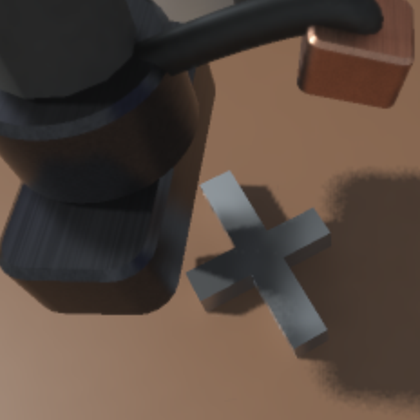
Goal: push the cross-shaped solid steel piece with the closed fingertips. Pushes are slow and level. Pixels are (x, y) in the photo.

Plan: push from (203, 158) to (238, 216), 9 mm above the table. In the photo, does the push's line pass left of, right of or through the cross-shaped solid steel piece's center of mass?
Through it

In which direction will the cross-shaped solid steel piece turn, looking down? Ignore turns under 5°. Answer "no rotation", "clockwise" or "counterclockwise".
no rotation
